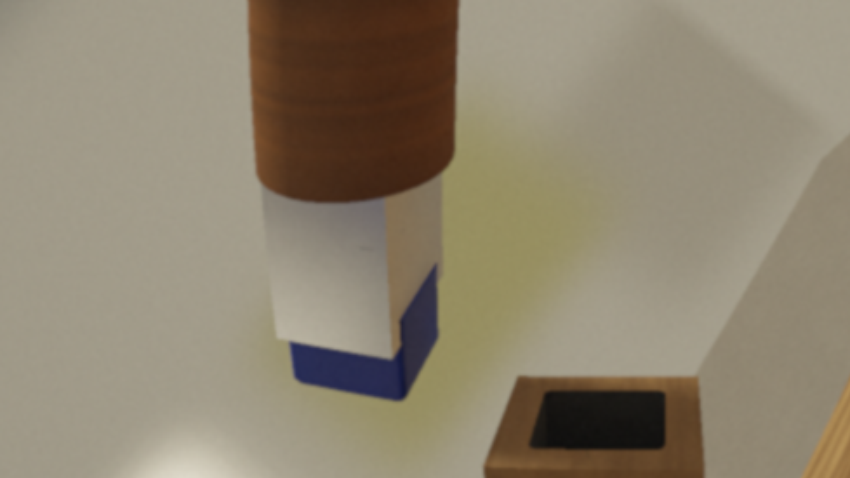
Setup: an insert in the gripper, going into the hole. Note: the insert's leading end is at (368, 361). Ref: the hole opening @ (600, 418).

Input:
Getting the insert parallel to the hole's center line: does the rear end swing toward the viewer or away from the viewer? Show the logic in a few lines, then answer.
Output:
If it were straight, the insert would be seen about 67° from end-on
It's seen about 56° from end-on
Its rear end leans 67 - 56 = 11° toward the viewer, so its leading end points away from the viewer
Final answer: Away
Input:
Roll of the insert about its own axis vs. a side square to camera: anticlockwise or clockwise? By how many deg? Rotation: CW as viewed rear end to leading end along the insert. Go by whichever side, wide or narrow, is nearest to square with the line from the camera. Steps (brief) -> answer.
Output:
Across its leading end, its midline runs from (317, 351) to (421, 370)
Square to the camera, that would run from (313, 364) to (423, 357)
So it's rolled about 23° clockwise
Final answer: 23° clockwise
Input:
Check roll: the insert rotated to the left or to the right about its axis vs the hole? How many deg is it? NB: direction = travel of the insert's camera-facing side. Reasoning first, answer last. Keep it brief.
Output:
Across its leading end, its midline runs from (317, 351) to (421, 370)
Matched to the hole, that would run from (316, 353) to (421, 368)
So it's rolled about 3° to the left
Final answer: 3° left
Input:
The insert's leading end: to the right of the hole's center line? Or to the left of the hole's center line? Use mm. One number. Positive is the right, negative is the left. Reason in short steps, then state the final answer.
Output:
Leading end at (368, 361), hole at (600, 418)
Gap along the axis ≈ 4.1 mm
Pushed straight in, it lands at (372, 393)
Its miss has a component of 225.1 px to the left
Scale that way ≈ 9.12 px/mm
Offset = 225.1 / 9.12 = 24.7 mm
Final answer: -24.7
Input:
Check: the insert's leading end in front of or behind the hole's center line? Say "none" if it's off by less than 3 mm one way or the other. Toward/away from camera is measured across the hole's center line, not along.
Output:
Behind
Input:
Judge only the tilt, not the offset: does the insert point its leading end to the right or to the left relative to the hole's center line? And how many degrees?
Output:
4° left
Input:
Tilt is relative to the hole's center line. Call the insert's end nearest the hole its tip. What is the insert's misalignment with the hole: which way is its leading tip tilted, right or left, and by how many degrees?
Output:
Left, 4 degrees
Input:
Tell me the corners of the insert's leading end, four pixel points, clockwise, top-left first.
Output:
(338, 323), (437, 340), (403, 402), (295, 382)
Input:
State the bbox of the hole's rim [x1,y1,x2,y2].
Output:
[527, 390, 665, 450]
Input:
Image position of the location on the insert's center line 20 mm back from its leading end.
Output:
(358, 198)
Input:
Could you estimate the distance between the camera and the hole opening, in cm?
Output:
9.3 cm
